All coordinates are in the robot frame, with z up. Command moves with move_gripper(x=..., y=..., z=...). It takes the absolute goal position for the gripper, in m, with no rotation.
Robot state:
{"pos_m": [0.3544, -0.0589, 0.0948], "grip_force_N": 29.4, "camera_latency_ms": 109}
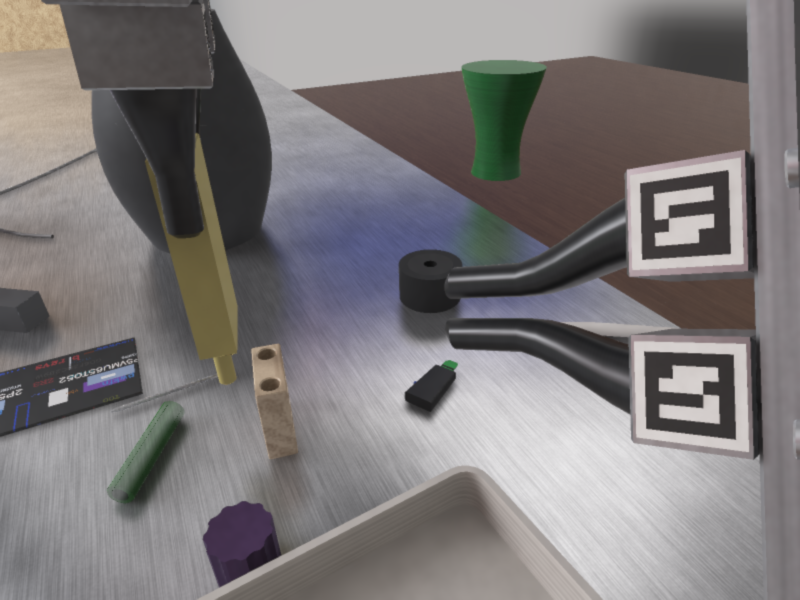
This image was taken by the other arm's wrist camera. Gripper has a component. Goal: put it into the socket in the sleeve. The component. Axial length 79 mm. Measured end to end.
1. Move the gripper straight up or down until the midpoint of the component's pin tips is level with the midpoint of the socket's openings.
move_gripper(x=0.3544, y=-0.0589, z=0.0906)
